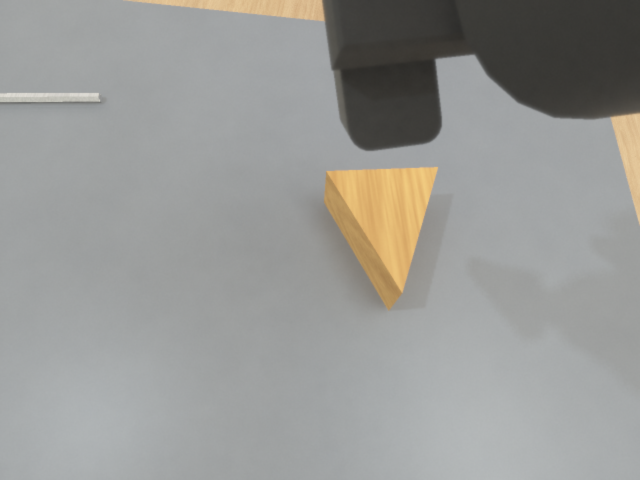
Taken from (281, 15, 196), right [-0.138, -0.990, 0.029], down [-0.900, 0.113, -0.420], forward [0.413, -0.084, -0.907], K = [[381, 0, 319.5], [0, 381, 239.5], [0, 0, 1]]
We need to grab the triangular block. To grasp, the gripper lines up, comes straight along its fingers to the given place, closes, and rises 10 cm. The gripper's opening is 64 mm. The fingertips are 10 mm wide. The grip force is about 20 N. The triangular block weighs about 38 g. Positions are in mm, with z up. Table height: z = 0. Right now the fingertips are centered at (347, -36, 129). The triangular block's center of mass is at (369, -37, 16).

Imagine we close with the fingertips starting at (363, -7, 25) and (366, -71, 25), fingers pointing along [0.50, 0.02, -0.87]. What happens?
It's held firmly, and lifts cleanly.
